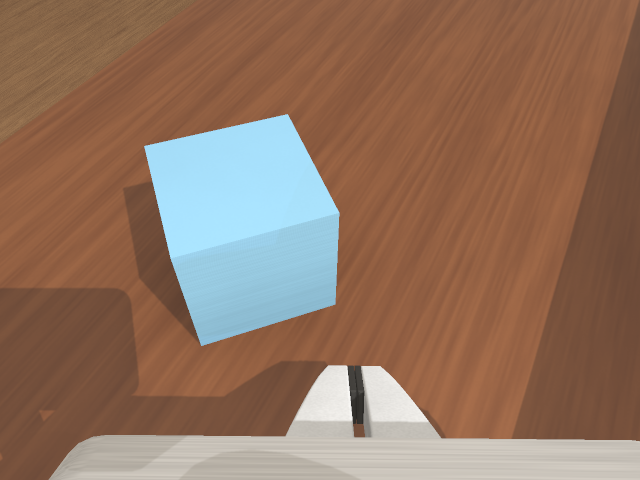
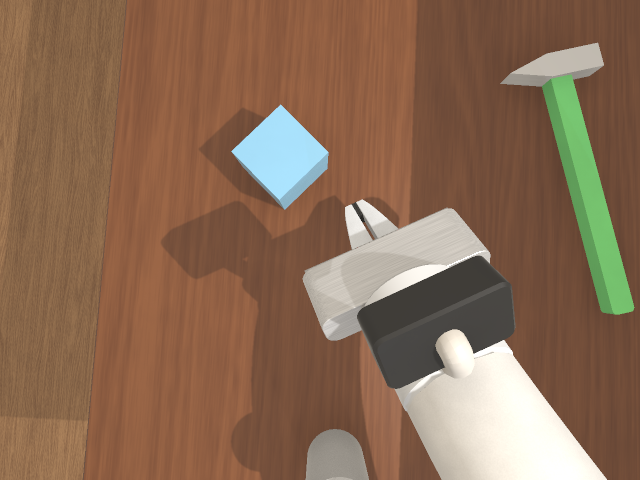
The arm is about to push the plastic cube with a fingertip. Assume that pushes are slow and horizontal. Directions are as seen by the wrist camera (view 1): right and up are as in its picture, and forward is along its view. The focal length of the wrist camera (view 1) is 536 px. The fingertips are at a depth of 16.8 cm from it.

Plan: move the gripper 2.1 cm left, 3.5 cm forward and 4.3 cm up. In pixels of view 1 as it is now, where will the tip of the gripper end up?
(291, 243)

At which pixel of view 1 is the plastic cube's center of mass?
(244, 229)

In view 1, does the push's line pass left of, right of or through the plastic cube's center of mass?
Right of it

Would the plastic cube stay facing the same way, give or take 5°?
No.

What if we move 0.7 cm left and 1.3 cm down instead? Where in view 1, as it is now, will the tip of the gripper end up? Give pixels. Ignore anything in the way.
(332, 420)

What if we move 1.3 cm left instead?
(312, 380)

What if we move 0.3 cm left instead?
(342, 380)

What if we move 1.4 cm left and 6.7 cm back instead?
(300, 474)
